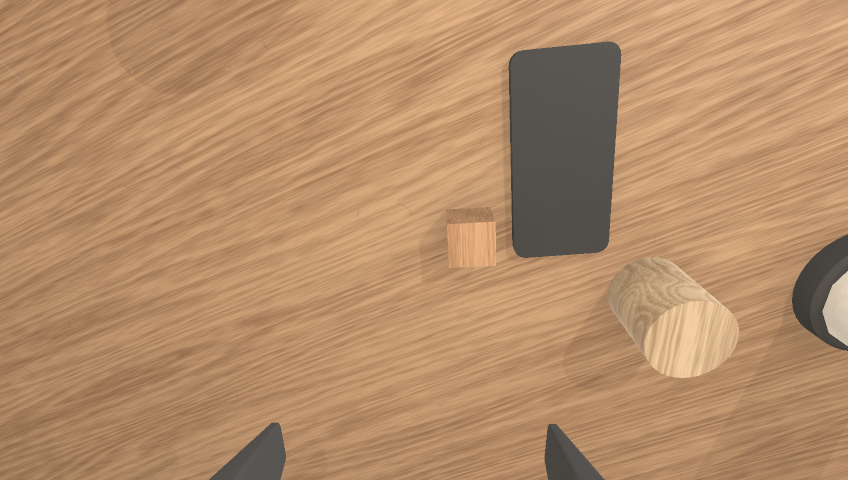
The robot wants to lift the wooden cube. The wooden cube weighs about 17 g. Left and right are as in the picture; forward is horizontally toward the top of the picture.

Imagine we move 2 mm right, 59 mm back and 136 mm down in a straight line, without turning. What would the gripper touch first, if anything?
Nothing
